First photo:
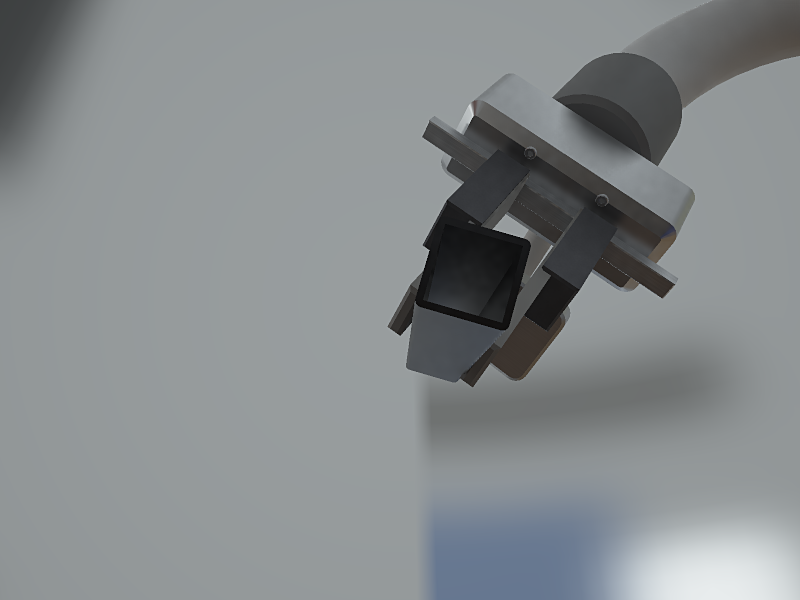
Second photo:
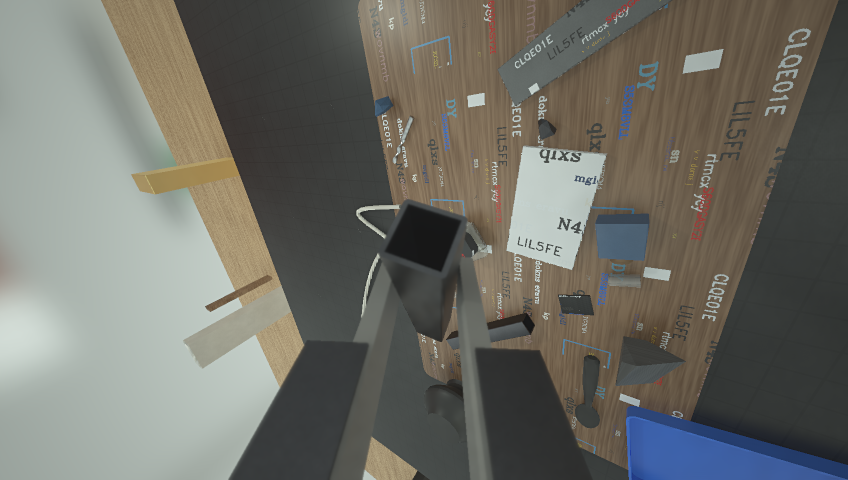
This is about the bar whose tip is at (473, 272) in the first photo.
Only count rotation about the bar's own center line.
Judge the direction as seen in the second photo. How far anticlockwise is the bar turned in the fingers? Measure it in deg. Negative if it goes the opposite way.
-19.4

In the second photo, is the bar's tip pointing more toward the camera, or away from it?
away

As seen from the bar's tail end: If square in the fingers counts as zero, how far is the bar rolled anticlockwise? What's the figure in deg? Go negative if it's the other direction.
-19.4

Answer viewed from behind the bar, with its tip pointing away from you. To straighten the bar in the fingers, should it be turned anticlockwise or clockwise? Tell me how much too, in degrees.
19.4° anticlockwise

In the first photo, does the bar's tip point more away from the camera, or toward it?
toward
